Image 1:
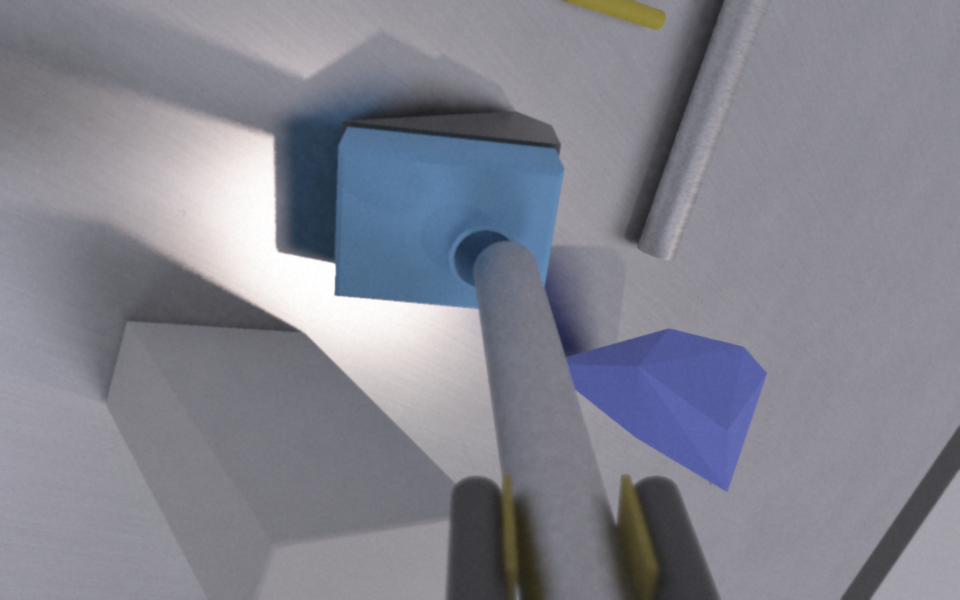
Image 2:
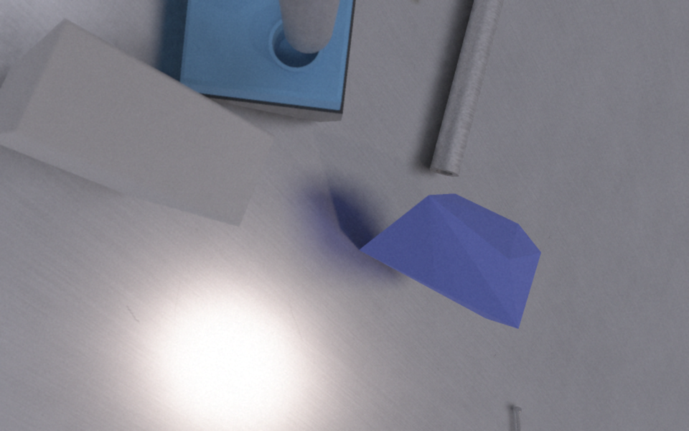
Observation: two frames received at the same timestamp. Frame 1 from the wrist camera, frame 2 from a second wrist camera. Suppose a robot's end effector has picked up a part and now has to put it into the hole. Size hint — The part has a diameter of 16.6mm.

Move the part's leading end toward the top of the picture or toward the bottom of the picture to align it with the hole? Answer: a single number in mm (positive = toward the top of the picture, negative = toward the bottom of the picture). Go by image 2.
-2
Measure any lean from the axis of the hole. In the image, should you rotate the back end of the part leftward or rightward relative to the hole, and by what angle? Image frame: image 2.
Leftward, 2°
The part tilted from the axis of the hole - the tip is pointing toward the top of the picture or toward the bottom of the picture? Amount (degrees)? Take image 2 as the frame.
Up, 3 degrees
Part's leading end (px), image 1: x=505, y=270
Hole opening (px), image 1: x=485, y=259
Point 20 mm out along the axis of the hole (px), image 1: x=488, y=292
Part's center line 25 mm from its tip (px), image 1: x=516, y=321
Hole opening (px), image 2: x=296, y=43
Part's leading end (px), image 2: x=308, y=28
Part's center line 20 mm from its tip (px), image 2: x=308, y=12
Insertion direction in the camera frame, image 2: [-0.04, -0.05, 1.00]
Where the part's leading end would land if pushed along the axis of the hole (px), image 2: x=309, y=37
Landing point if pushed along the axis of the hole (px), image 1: x=502, y=252
